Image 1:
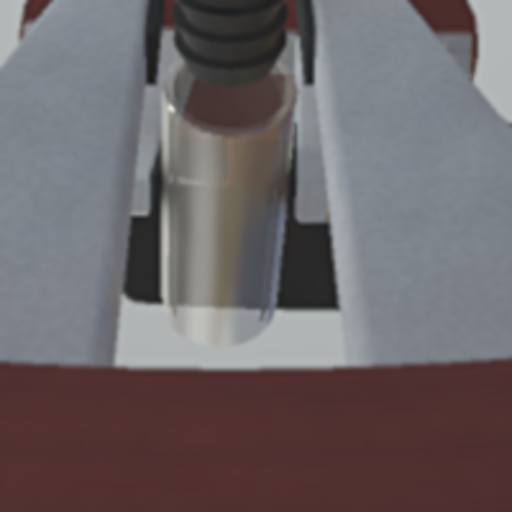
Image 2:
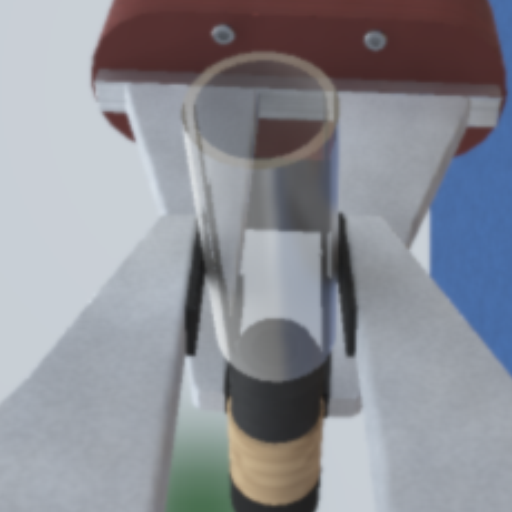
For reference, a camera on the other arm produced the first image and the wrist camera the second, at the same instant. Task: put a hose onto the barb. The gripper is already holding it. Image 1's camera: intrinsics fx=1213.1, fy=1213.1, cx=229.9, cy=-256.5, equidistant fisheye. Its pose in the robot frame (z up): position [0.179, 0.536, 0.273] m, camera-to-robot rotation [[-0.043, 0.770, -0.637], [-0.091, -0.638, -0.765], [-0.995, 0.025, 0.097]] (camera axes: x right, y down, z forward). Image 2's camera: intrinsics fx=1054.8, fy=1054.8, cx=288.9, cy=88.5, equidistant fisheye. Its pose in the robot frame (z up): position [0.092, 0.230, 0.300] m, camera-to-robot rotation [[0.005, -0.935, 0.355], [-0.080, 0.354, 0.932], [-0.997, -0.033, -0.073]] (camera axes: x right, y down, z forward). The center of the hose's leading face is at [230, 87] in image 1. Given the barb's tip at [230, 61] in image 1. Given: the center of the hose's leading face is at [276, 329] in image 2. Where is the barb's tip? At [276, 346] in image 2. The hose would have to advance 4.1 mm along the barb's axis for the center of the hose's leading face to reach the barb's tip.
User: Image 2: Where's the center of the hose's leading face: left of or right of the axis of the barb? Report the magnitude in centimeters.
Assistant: 0.0 cm
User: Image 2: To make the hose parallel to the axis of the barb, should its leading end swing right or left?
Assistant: left
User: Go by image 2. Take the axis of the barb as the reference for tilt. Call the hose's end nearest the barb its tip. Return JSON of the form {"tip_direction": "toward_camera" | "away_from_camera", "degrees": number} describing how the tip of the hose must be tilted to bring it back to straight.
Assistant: {"tip_direction": "toward_camera", "degrees": 9}
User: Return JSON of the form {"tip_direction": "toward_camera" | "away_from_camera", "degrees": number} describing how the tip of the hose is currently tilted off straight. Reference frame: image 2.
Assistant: {"tip_direction": "away_from_camera", "degrees": 9}
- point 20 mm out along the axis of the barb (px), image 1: [230, 178]
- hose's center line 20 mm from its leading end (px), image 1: [225, 185]
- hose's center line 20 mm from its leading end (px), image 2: [271, 254]
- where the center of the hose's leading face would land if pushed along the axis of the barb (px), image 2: [276, 346]
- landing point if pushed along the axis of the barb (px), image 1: [230, 61]
